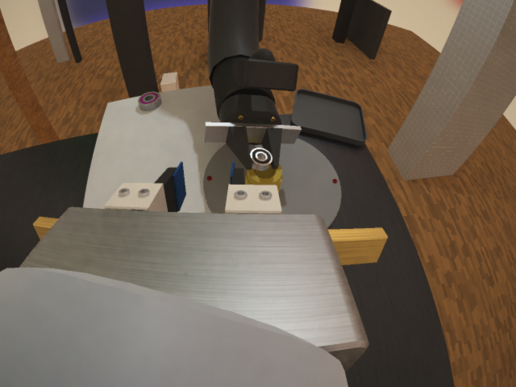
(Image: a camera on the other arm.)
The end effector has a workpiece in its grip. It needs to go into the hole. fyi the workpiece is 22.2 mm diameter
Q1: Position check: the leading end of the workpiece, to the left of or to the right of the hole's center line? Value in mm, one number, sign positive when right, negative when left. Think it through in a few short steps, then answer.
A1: Bottom at x=259, y=161, hole at x=265, y=169
Gap along the axis ≈ 24.7 mm
Pushed straight in, it lands at x=257, y=177
Its miss has a component of 6.7 px left
Scale that way ≈ 0.94 px/mm
Offset = 6.7 / 0.94 = 7.1 mm
Final answer: -7.1
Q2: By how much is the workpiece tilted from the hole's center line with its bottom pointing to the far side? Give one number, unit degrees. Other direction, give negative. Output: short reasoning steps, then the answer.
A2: If it were straight, the workpiece would be seen about 41° from end-on
It's seen about 43° from end-on
Its back end leans 43 - 41 = 2° to the far side, so its bottom points to the near side
Final answer: -2
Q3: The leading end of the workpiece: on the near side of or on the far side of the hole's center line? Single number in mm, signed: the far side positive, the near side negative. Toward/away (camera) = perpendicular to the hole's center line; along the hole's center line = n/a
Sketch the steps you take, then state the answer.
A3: Bottom at x=259, y=161, hole at x=265, y=169
Gap along the axis ≈ 24.7 mm
Pushed straight in, it lands at x=257, y=177
Its miss has a component of 8.4 px to the near side
Scale that way ≈ 0.73 px/mm
Offset = 8.4 / 0.73 = 11.5 mm
Final answer: -11.5
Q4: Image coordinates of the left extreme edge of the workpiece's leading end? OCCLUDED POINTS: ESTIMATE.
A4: x=248, y=158
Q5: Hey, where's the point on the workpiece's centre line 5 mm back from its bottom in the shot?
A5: x=260, y=158
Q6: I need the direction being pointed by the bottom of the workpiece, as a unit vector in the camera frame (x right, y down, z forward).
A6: [-0.23, 0.56, 0.80]
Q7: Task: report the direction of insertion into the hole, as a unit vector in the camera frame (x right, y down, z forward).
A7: [-0.07, 0.57, 0.82]
